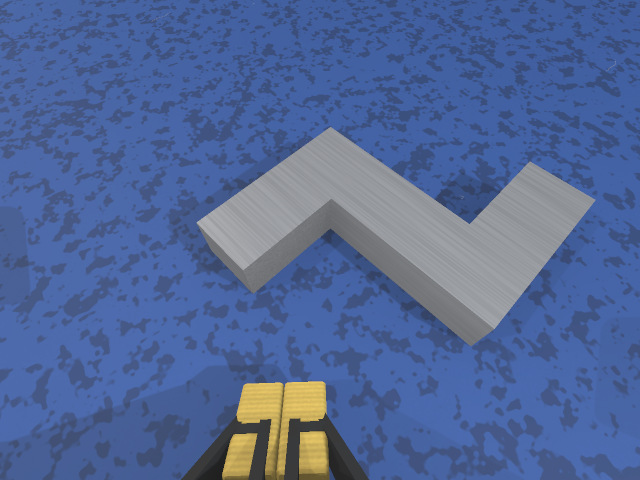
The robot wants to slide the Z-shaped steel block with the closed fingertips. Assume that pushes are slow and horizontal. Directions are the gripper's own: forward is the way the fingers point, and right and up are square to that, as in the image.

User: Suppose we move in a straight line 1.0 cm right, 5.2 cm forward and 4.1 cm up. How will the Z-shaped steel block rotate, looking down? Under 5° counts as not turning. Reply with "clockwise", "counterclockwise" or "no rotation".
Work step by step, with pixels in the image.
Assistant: The push goes from [285, 392] to [319, 178].
In the image, it goes mostly up.
The center of mass is at [394, 226]. Projected to the push's height, it's at [395, 221].
The push's line passes left of the center of mass.
Pushing up, left of the center of mass, turns it clockwise.
Answer: clockwise

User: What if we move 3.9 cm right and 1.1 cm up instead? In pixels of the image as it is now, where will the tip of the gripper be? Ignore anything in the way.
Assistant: [451, 350]

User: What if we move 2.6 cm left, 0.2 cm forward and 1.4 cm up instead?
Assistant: [169, 343]
